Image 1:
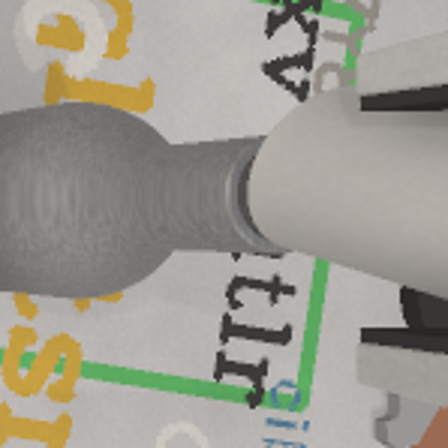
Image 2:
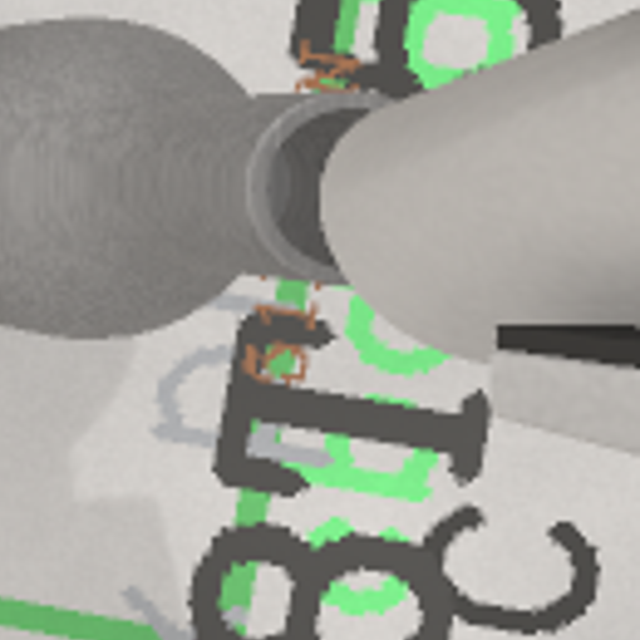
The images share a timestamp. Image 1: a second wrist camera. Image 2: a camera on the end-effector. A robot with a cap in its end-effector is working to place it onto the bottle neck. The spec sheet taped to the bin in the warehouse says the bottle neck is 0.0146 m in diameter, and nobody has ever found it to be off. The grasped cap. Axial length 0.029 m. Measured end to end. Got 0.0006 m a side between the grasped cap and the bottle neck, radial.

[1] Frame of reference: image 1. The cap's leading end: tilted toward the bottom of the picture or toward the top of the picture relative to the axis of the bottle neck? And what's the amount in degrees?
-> 17° up
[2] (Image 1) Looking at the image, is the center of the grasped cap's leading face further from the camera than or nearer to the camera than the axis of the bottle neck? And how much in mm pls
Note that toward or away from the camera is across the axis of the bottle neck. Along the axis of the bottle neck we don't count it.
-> 2.1 mm nearer
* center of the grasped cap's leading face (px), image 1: (324, 169)
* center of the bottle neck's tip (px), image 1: (282, 193)
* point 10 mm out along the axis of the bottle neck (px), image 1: (374, 191)
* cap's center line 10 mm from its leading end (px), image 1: (424, 192)
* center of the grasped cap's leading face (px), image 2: (468, 228)
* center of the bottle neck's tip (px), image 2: (353, 188)
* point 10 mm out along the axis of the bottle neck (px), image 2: (475, 193)
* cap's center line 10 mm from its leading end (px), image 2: (604, 192)
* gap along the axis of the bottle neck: 6.8 mm
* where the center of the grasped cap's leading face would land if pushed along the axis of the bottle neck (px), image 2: (386, 223)
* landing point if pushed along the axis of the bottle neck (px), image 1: (265, 173)
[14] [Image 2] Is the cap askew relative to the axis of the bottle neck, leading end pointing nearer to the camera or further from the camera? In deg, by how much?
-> 1° further
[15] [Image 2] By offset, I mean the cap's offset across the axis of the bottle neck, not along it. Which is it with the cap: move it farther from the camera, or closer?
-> Move it closer to the camera, 2.4 mm.
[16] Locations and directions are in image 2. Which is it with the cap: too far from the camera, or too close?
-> Too far from the camera, 2.4 mm.
